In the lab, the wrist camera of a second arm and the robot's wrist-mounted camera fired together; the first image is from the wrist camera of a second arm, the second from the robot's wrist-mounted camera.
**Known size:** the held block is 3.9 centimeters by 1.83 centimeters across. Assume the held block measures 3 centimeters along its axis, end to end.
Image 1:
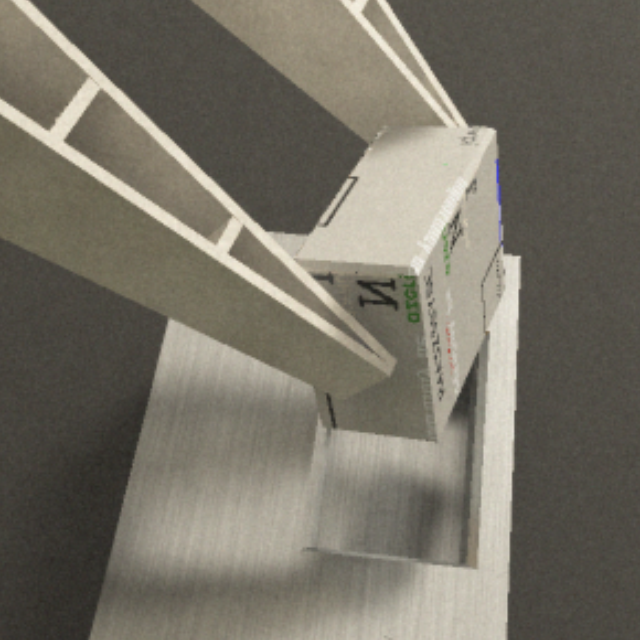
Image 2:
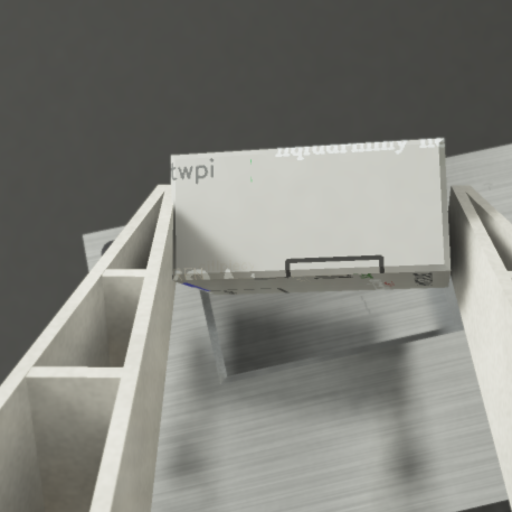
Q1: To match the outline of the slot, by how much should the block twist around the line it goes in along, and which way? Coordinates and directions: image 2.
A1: Anticlockwise, 13°.
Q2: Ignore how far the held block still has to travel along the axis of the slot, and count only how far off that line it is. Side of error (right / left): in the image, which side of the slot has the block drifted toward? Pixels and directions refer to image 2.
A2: Left
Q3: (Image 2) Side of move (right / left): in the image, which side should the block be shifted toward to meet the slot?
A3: Right
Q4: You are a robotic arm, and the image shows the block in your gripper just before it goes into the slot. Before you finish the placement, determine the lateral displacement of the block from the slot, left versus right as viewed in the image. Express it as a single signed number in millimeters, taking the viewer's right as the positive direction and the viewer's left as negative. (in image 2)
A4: -3 mm
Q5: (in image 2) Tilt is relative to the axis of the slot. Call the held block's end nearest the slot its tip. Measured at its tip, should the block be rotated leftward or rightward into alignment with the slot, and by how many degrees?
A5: Leftward, 7°
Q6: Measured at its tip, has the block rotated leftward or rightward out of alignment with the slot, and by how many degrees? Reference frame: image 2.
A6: Rightward, 7°
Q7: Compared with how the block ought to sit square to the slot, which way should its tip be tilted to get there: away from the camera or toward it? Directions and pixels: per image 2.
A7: Toward it
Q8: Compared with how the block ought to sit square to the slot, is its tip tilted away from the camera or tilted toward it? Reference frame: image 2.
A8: Away from the camera
